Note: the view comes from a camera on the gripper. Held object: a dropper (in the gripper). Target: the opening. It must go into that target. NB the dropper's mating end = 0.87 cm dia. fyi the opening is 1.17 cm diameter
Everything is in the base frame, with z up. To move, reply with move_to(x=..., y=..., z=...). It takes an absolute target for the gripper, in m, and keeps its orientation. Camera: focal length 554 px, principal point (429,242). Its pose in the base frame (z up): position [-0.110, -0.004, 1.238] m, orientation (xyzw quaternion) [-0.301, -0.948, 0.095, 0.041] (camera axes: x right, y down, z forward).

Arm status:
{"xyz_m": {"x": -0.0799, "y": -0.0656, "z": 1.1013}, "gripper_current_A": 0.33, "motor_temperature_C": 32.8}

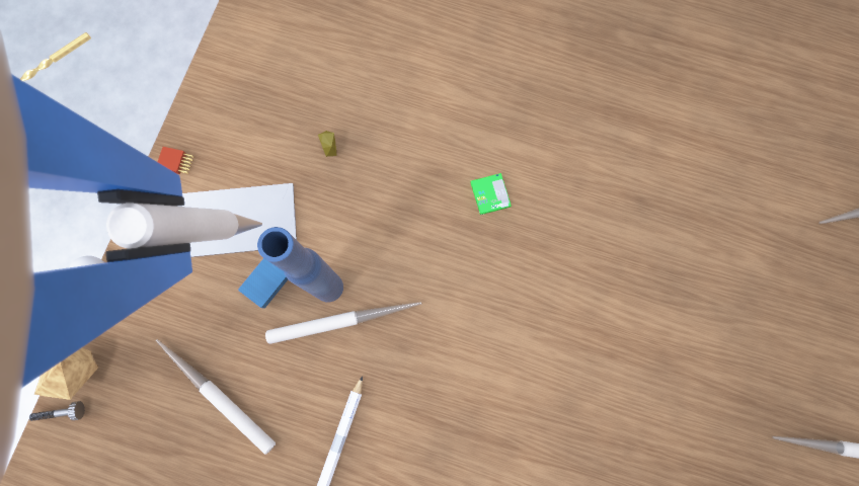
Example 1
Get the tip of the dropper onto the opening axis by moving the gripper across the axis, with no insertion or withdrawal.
move_to(x=-0.0781, y=-0.0632, z=1.1013)
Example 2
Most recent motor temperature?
32.8 C
